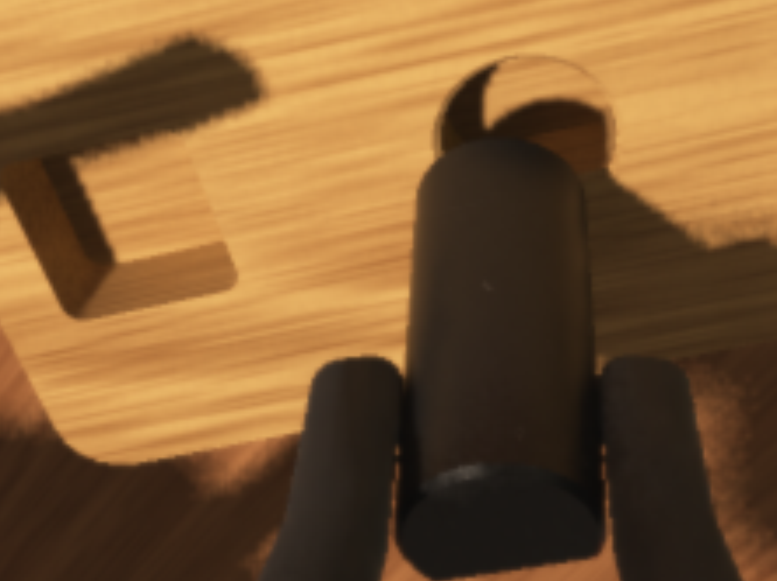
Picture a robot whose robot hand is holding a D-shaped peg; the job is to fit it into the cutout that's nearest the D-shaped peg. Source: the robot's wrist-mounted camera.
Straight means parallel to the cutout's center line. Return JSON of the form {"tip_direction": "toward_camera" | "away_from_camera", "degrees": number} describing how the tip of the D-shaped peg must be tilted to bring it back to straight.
{"tip_direction": "away_from_camera", "degrees": 8}
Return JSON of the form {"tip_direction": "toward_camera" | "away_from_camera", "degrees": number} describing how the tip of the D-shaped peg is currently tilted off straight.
{"tip_direction": "toward_camera", "degrees": 8}
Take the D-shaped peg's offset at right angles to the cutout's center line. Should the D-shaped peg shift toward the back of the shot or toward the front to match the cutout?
Toward the front
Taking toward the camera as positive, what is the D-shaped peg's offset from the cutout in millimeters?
-5.4 mm
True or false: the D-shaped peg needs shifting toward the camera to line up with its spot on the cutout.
True
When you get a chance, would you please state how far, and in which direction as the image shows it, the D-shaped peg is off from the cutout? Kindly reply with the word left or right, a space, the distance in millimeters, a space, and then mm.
left 2.7 mm
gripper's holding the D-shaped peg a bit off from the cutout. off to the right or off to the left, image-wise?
to the left
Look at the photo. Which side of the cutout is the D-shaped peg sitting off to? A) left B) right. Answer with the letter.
A
